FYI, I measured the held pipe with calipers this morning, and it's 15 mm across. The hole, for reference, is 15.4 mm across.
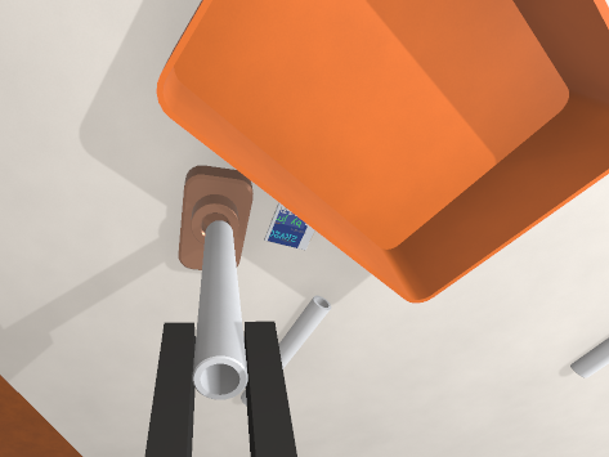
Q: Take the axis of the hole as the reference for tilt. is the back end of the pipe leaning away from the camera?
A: no
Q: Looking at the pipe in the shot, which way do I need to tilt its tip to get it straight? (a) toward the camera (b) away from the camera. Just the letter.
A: a
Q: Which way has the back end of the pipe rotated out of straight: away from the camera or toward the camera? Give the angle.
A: Toward the camera, 12°
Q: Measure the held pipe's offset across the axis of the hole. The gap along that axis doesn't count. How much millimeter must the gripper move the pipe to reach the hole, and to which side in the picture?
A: 2.2 mm to the left
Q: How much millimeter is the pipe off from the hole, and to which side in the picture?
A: 2.2 mm to the right
